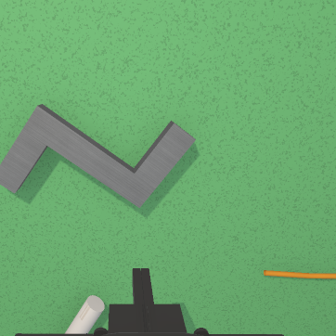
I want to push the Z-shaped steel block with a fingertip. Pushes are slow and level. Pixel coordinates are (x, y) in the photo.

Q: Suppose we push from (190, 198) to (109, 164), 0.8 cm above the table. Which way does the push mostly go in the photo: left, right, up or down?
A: left

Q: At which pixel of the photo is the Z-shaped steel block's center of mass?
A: (92, 157)

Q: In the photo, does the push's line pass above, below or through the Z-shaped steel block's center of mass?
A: Through it

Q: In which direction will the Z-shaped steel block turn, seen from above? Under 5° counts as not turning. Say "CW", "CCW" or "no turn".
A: no turn
